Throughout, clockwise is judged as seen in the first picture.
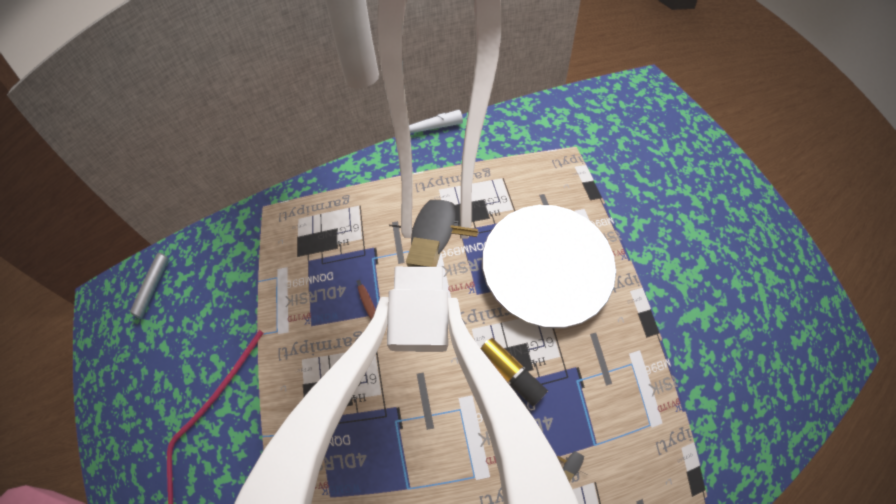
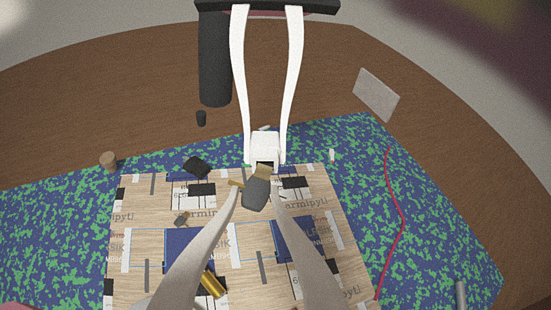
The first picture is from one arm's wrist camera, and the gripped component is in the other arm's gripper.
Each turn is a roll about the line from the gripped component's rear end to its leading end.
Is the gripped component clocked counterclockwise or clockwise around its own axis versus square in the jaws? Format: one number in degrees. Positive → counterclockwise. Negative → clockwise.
10
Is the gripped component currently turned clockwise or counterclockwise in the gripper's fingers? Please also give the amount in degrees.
counterclockwise, 10 degrees
